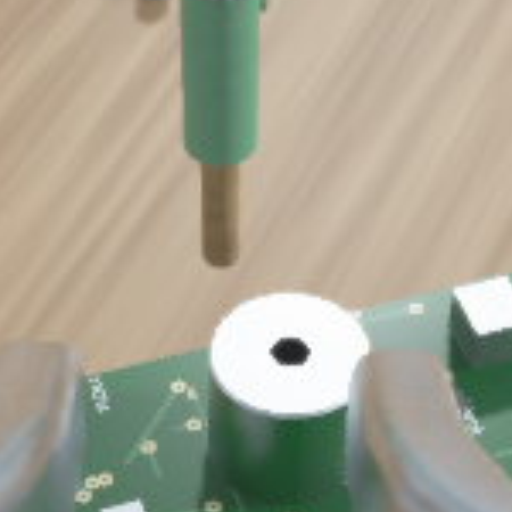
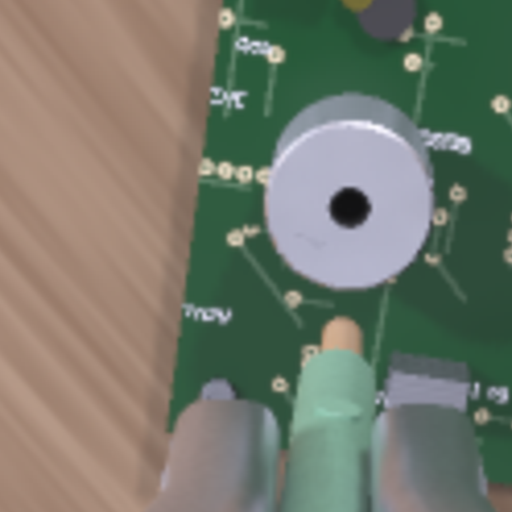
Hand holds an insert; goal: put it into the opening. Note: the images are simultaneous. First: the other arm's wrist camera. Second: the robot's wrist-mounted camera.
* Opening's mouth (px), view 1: [290, 351]
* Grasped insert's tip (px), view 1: [221, 256]
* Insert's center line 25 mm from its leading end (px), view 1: [220, 48]
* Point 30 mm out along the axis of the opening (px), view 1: [301, 137]
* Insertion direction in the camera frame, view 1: [0.01, 0.63, 0.78]
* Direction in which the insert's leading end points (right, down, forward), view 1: [0.02, 0.64, 0.77]
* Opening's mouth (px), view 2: [349, 207]
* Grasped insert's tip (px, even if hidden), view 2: [342, 335]
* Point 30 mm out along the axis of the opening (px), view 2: [346, 289]
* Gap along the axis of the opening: 17.7 mm
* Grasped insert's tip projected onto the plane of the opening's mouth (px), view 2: [344, 284]
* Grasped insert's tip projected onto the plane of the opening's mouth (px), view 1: [220, 374]
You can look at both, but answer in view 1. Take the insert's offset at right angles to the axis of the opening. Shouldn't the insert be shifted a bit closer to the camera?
No
